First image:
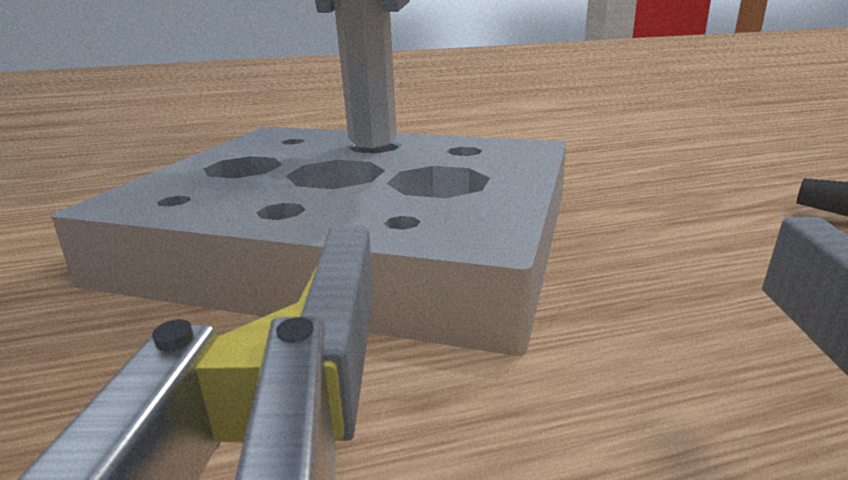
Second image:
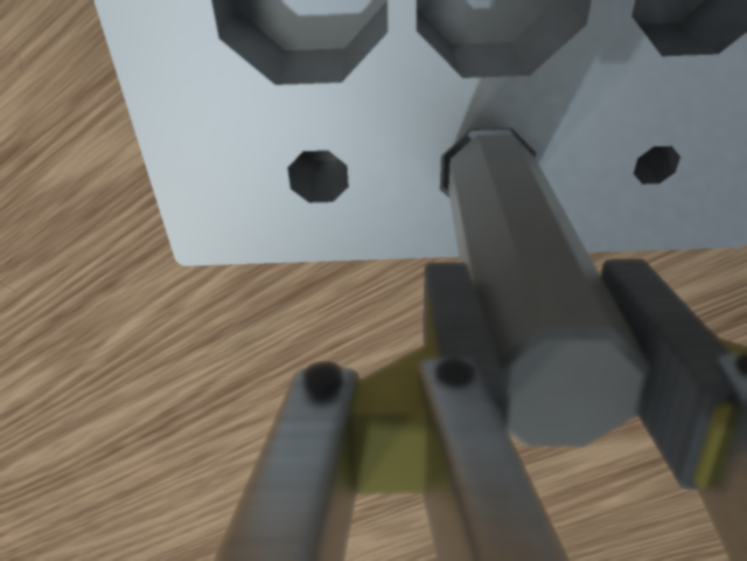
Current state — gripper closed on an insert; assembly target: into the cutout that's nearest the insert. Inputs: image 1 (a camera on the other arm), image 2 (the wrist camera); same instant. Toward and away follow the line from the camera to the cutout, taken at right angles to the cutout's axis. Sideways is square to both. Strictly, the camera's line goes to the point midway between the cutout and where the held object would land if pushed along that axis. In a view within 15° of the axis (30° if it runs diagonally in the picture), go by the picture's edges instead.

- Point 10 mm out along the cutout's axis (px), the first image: (373, 125)
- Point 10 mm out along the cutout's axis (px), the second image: (493, 192)
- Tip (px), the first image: (372, 139)
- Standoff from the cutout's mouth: 3.5 mm
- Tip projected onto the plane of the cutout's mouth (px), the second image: (488, 167)
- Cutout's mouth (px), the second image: (486, 171)
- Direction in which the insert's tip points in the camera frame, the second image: [0.05, -0.51, 0.86]

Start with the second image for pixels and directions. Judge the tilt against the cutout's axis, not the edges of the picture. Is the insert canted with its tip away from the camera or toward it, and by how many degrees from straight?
Tip away from the camera, 10°

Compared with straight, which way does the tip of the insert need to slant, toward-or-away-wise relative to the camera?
Toward the camera
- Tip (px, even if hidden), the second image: (491, 174)

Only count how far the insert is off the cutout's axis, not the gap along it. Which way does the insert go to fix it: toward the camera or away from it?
Away from the camera, 0.9 mm.

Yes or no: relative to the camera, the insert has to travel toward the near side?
No
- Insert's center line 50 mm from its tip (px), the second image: (524, 273)
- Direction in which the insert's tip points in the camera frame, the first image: [0.02, 0.83, 0.56]
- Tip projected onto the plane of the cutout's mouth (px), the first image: (373, 146)
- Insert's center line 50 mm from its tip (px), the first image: (364, 29)
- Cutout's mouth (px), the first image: (374, 146)

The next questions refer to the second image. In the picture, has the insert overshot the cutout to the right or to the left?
It has overshot to the right.

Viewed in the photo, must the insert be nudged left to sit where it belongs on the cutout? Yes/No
Yes
